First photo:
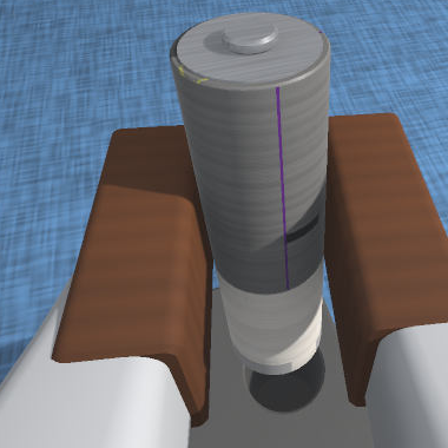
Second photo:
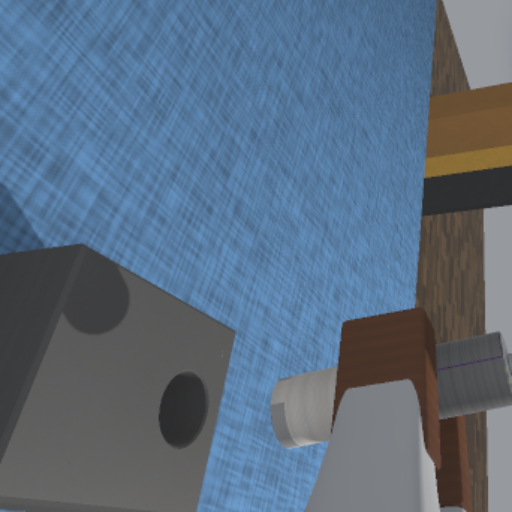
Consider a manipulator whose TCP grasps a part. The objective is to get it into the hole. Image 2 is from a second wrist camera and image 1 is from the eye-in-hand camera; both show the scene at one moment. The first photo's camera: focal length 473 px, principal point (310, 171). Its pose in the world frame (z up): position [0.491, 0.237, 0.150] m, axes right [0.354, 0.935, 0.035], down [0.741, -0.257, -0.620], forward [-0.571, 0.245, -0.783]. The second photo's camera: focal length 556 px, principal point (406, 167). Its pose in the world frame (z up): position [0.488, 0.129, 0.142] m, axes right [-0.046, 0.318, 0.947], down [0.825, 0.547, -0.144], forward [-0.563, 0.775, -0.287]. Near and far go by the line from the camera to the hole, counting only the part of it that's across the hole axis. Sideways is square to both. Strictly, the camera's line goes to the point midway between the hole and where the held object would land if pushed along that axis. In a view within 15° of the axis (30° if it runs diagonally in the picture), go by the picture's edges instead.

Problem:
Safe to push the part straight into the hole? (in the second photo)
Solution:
No. Tilt the part's rear end 9° down in the image and 4° towards the camera, pivoting on its tip. Move the part 1 mm up in the image and 2 mm away from the camera. Then guide it straight in.
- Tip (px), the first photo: (276, 331)
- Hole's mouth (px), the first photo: (283, 368)
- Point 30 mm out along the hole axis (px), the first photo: (282, 313)
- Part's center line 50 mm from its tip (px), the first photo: (250, 42)
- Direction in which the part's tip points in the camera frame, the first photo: [0.00, 0.74, 0.67]
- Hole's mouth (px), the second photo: (185, 407)
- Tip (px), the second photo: (285, 412)
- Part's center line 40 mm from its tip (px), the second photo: (462, 376)
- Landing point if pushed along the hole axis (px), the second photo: (179, 414)
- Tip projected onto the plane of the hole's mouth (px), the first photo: (279, 380)
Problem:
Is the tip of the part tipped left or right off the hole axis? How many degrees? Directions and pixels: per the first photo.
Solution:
Right, 1°
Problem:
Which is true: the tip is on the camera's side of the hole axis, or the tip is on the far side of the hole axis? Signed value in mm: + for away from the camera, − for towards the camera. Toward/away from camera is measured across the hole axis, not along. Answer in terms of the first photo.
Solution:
-2
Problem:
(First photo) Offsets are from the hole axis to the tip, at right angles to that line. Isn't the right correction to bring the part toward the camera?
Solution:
No
